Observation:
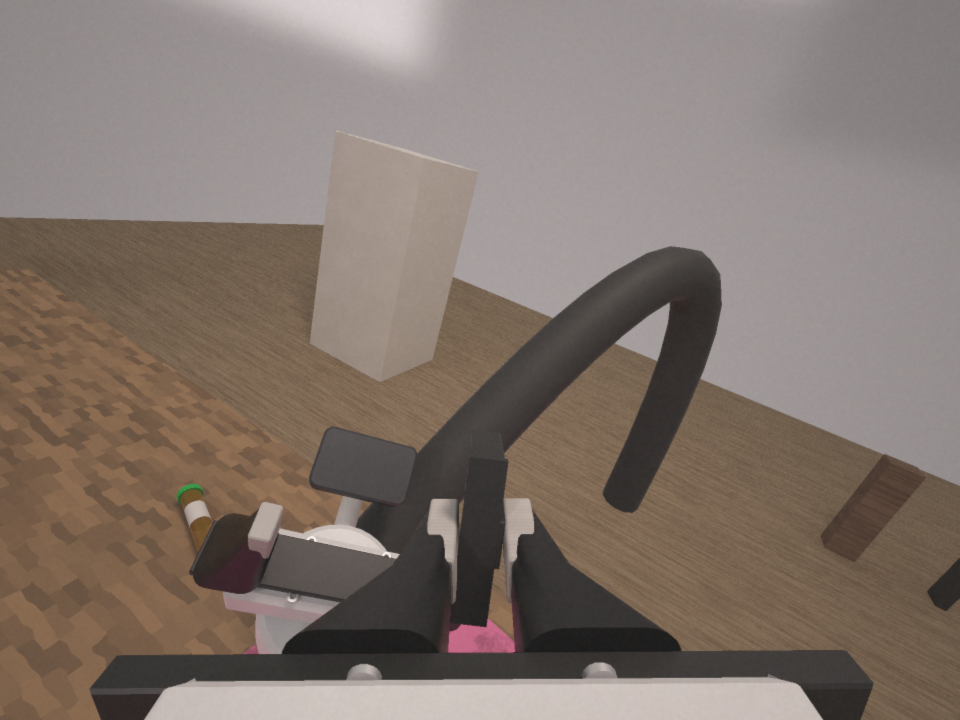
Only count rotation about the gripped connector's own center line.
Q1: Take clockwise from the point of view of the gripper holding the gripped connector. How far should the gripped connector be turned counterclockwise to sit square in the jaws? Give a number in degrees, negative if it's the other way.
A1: 7.4
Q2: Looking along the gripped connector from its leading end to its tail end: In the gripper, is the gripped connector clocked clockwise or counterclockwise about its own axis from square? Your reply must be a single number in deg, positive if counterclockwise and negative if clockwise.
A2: 7.4
